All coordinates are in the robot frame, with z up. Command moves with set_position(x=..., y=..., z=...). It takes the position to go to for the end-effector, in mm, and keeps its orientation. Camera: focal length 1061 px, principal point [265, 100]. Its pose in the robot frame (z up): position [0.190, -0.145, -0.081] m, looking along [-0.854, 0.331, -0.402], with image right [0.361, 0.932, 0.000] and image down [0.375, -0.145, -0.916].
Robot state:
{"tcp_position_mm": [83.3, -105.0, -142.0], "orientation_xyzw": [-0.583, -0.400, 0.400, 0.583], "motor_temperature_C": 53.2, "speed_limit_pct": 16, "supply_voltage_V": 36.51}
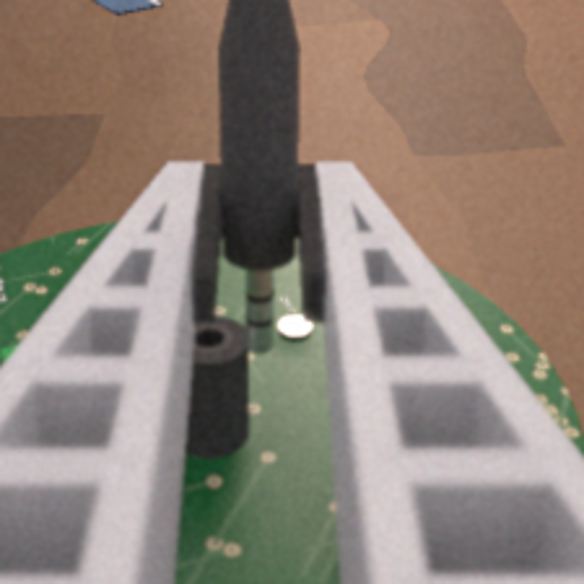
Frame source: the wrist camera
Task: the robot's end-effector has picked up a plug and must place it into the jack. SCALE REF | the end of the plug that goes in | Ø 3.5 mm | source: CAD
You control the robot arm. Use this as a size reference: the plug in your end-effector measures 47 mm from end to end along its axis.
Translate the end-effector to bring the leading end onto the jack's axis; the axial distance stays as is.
set_position(x=77.1, y=-109.6, z=-142.0)
